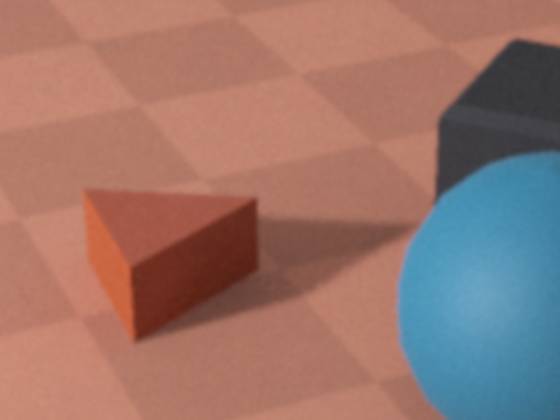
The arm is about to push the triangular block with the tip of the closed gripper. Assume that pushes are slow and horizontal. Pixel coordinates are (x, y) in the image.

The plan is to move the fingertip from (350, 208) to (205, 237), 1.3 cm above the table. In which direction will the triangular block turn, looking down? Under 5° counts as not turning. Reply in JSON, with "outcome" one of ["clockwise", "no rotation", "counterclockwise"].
{"outcome": "no rotation"}
